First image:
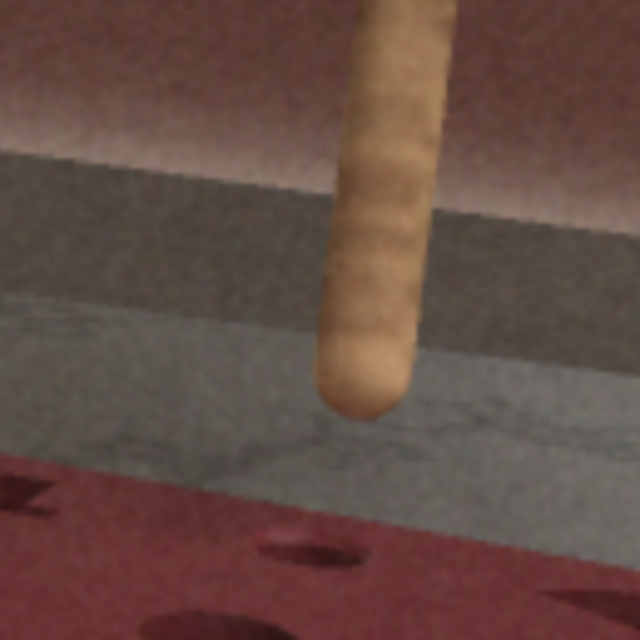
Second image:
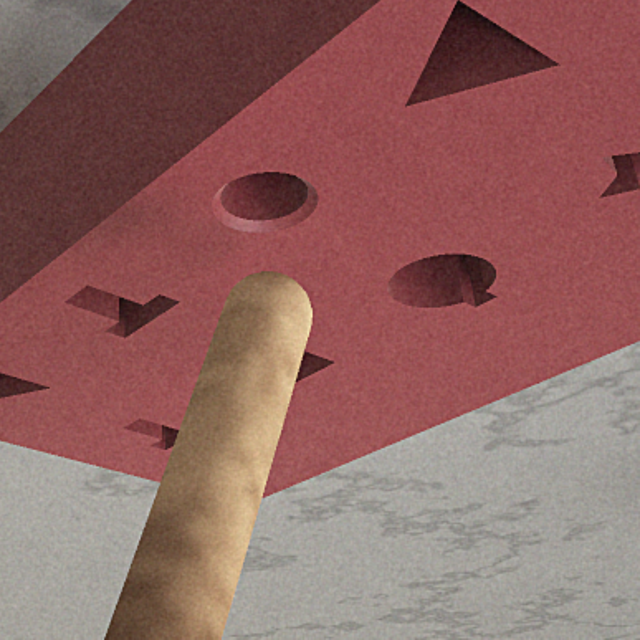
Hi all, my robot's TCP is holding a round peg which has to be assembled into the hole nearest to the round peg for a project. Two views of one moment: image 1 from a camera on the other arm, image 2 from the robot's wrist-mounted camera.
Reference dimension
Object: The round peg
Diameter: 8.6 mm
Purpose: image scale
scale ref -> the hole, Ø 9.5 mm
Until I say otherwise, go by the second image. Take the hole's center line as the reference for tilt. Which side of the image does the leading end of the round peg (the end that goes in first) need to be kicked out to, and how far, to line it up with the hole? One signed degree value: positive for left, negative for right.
18°

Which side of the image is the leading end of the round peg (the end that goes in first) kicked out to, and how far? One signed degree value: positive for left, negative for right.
-18°

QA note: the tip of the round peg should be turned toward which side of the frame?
Left

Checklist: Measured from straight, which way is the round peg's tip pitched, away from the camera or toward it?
The tip is pitched 12° away from the camera.

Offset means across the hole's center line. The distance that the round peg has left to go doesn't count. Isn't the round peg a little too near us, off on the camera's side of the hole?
Yes
